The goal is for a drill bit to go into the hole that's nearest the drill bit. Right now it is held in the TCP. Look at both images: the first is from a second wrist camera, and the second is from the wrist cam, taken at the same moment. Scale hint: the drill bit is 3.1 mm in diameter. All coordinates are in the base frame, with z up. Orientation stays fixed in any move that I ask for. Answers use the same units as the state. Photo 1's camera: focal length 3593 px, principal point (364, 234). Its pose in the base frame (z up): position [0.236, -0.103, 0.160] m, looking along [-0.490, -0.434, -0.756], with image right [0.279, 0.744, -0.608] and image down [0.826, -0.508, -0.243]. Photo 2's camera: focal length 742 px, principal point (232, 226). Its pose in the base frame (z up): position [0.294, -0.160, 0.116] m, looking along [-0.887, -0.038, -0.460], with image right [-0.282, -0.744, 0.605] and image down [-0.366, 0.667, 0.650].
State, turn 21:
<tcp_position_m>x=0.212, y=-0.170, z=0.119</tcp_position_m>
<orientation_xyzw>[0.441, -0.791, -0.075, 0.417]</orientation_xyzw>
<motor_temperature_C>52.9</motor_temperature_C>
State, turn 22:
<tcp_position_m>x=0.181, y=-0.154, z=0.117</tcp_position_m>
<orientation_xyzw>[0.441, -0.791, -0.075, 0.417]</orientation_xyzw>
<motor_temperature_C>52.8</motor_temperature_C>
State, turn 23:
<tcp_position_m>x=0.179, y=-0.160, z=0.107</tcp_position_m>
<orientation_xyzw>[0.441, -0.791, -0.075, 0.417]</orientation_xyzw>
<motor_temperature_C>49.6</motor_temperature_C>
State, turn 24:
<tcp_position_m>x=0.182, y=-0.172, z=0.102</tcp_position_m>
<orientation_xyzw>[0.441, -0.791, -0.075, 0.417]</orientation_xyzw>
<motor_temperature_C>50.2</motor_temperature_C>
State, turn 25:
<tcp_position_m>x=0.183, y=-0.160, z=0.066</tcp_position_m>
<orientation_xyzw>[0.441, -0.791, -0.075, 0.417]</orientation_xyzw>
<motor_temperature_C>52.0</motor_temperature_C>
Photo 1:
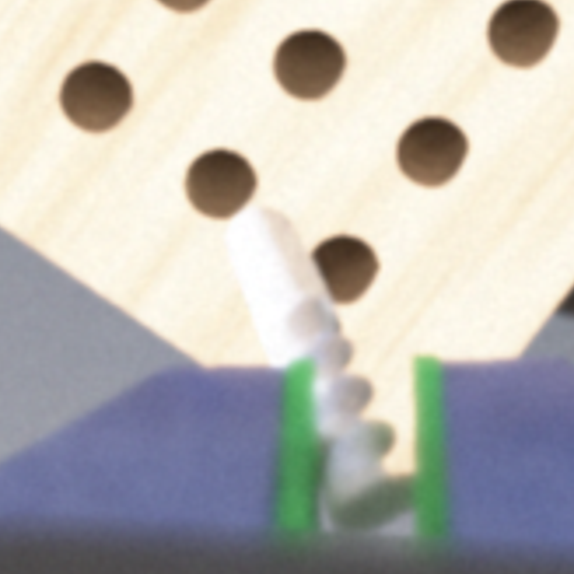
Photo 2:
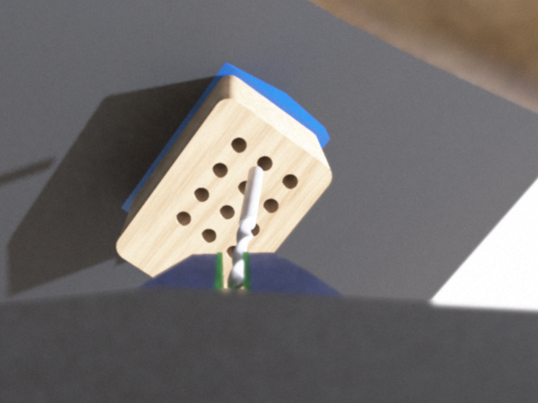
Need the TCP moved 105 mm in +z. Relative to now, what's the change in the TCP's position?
x=0.000, y=0.000, z=0.105
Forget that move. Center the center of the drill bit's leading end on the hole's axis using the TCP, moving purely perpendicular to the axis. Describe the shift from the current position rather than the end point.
x=-0.001, y=-0.001, z=0.002
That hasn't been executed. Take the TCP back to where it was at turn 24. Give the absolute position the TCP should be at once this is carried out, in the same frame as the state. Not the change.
x=0.182, y=-0.172, z=0.102
